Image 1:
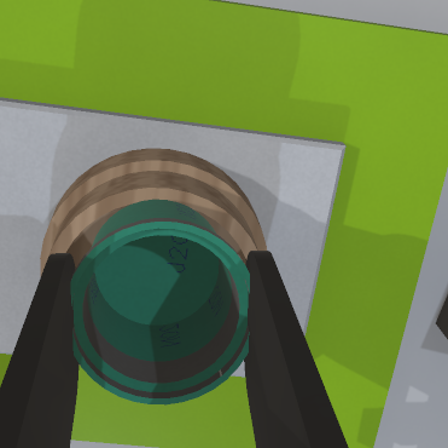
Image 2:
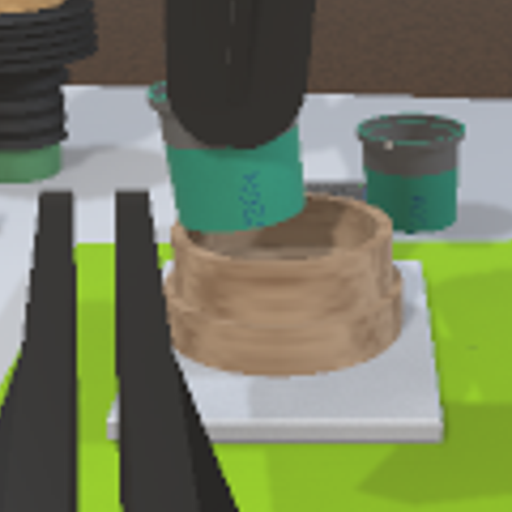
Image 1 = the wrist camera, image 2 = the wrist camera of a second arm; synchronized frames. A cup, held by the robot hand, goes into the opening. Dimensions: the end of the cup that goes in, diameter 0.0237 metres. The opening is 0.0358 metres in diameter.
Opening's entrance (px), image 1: (155, 294)
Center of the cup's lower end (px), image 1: (157, 265)
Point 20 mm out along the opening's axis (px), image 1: (154, 349)
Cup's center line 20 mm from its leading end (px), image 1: (161, 305)
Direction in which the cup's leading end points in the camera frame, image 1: [-0.09, -0.24, 0.97]
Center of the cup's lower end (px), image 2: (241, 210)
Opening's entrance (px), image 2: (281, 226)
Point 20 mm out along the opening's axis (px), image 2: (279, 121)
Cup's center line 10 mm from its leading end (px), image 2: (234, 158)
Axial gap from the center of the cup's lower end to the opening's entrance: 3.3 mm
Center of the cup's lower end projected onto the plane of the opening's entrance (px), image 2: (242, 227)
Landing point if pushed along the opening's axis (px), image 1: (157, 258)

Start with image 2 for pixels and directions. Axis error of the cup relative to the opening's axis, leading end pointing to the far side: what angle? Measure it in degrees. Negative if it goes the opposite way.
-2

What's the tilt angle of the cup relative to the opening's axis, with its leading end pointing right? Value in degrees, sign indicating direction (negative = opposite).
6

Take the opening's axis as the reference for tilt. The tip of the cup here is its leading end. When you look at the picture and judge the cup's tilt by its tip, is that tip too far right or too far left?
The tip is too far right.
